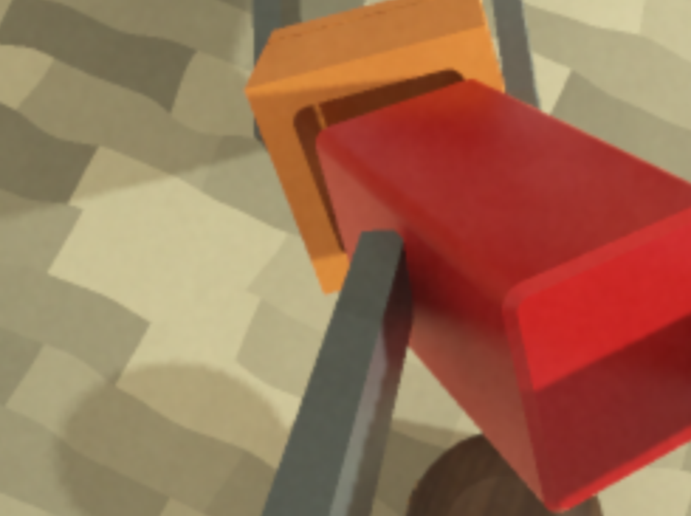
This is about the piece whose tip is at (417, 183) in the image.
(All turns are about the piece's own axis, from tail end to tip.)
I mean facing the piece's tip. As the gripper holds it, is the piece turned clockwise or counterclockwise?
clockwise
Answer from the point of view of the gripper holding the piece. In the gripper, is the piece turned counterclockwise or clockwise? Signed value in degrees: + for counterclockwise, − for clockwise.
10
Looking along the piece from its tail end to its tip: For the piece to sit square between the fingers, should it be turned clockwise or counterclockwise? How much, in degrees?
clockwise, 10°
